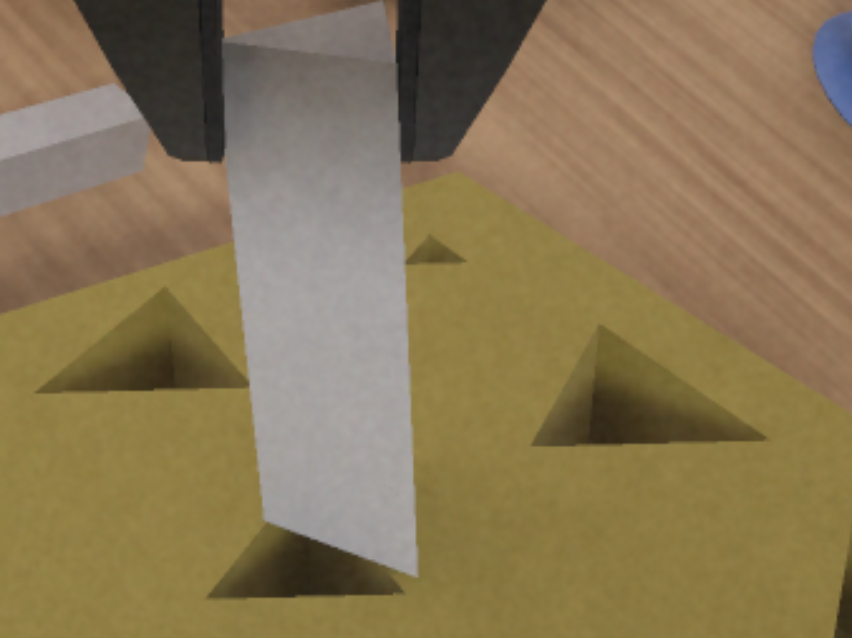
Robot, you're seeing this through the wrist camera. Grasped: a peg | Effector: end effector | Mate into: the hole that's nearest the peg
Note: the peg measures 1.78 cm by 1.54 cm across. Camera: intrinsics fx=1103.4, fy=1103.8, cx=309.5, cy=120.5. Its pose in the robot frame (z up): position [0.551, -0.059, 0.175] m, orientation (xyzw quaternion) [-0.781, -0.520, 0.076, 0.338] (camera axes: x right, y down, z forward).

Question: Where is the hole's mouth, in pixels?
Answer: (305, 552)
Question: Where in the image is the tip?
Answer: (361, 515)
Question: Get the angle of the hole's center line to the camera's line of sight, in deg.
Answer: 45
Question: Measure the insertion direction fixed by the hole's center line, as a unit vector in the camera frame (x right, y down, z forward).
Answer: [0.03, 0.91, 0.41]
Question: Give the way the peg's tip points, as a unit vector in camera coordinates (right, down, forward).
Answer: [0.07, 0.92, 0.38]
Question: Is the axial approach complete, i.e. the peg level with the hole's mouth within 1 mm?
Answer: yes
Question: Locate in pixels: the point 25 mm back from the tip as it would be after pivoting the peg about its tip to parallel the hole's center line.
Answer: (358, 315)
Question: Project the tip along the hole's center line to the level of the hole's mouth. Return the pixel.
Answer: (361, 519)
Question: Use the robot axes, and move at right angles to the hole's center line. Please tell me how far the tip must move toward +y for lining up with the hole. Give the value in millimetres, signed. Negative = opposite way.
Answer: -7
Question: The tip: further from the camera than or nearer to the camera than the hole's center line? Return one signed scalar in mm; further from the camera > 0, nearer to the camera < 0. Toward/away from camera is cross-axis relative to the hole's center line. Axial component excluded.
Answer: 4
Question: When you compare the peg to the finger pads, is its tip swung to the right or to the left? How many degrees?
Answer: 4° right
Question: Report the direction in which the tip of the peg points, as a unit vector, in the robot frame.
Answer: [0.55, 0.02, -0.83]
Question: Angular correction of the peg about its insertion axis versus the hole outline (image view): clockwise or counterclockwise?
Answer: counterclockwise
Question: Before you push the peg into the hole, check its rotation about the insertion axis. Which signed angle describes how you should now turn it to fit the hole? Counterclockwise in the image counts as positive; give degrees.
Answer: +30°
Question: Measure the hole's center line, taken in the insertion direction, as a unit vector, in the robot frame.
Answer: [0.51, 0.00, -0.86]
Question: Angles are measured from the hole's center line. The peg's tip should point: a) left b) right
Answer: a
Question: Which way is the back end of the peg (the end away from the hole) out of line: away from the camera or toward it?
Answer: Away from the camera
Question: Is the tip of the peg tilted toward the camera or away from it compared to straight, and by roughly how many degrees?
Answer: Toward the camera, 2°
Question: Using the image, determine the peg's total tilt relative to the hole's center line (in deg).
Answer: 3
